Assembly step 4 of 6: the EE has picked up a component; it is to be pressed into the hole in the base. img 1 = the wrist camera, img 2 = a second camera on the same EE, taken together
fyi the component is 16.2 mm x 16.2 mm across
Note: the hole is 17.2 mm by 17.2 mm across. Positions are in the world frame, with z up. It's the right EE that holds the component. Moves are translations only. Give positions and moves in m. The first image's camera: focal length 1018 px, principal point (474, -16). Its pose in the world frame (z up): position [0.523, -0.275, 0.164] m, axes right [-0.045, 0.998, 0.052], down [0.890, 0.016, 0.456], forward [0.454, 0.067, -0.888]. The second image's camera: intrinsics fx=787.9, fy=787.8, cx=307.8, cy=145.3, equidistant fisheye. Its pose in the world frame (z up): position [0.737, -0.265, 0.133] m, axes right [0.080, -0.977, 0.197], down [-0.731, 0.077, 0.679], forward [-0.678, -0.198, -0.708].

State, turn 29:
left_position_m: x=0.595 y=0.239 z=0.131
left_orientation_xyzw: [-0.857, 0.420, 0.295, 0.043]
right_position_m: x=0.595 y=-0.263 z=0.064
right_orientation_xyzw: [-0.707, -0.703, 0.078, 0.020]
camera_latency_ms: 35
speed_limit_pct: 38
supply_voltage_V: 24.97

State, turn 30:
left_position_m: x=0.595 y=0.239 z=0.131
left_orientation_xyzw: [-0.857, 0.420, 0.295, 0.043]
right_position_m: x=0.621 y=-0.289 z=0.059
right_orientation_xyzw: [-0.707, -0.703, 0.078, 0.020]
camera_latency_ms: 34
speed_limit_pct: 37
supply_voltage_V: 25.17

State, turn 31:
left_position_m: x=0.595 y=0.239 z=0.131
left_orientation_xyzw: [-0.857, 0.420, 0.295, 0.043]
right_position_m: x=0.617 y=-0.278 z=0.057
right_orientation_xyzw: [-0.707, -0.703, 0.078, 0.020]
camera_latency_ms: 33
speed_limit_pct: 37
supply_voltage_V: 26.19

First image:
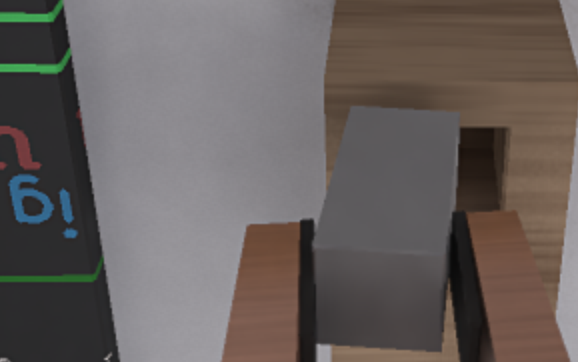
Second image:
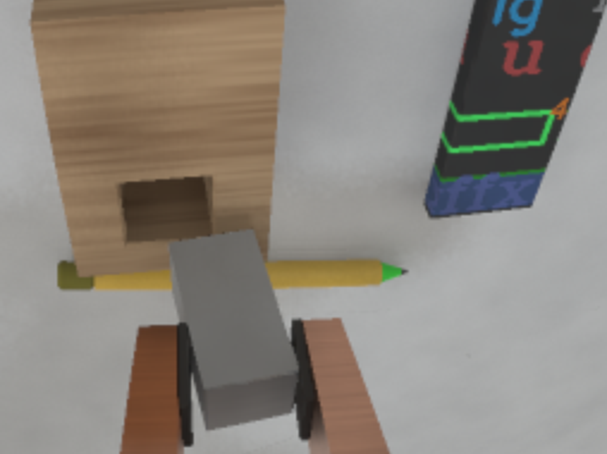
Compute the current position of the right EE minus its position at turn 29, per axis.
x=0.022 y=-0.015 z=-0.007
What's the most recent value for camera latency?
33 ms
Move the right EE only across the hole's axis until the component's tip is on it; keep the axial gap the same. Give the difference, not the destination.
x=0.008 y=0.007 z=0.000
